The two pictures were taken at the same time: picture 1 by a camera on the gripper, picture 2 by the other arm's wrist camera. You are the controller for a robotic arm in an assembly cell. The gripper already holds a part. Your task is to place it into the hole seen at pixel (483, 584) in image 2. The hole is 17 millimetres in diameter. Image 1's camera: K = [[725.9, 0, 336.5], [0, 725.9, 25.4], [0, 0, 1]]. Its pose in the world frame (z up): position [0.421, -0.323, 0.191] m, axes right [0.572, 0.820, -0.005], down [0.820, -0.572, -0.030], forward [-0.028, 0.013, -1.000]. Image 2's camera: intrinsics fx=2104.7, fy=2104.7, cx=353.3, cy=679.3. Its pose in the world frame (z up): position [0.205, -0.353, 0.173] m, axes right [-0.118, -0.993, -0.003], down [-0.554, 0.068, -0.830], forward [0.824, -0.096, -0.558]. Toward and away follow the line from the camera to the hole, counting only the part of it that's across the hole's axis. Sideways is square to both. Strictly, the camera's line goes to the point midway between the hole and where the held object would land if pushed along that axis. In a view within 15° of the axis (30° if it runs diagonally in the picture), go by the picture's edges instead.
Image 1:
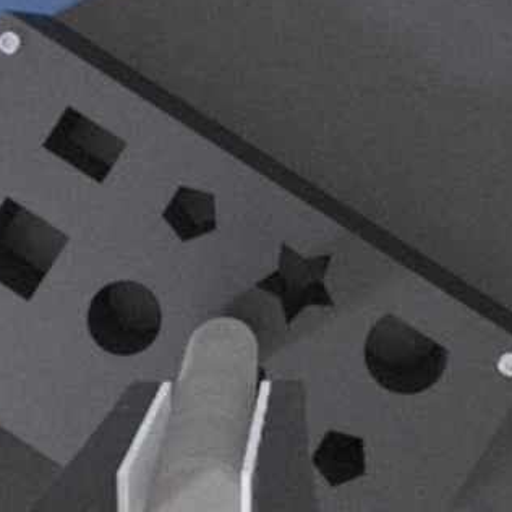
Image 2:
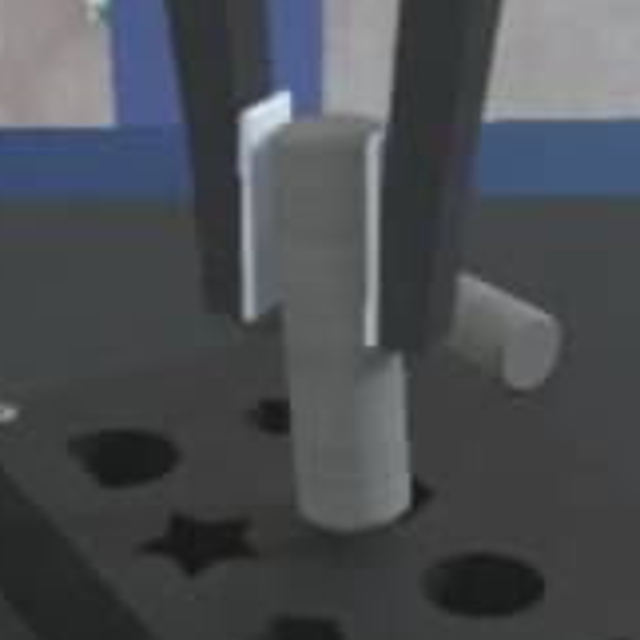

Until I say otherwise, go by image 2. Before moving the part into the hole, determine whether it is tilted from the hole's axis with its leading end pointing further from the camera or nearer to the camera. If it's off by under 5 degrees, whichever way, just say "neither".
neither
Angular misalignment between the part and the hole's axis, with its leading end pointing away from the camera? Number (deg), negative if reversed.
-3.9
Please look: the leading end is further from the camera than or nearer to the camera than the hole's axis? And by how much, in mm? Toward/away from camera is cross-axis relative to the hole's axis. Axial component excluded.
Further, 15.5 mm
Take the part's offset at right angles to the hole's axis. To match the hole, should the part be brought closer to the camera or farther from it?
Closer
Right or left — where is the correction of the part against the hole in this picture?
Right
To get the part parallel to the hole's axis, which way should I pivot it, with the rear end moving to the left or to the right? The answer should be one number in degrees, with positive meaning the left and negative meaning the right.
-3.8
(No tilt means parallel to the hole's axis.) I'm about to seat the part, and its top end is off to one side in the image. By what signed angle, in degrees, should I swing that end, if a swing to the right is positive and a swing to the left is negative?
3.8°
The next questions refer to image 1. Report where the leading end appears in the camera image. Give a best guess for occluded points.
[222, 350]
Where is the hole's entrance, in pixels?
[124, 318]
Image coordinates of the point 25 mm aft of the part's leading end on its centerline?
[213, 410]
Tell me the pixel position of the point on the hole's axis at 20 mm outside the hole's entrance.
[94, 355]
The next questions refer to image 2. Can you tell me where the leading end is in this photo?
[354, 508]
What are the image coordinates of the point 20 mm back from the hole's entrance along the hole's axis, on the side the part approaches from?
[487, 451]
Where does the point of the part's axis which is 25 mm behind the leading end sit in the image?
[342, 339]
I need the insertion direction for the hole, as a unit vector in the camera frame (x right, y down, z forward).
[0.00, 0.83, 0.56]
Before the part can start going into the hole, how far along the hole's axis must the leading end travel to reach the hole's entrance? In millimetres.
2.6 mm
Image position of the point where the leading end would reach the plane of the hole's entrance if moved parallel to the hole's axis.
[354, 525]
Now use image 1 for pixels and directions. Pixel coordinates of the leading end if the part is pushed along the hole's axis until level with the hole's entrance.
[224, 345]
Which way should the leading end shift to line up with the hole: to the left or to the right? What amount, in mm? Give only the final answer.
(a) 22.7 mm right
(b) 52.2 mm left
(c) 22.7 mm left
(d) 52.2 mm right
c
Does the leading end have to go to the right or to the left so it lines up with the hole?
Left
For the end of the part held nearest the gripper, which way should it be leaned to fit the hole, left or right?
left
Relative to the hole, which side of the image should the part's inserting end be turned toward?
Right
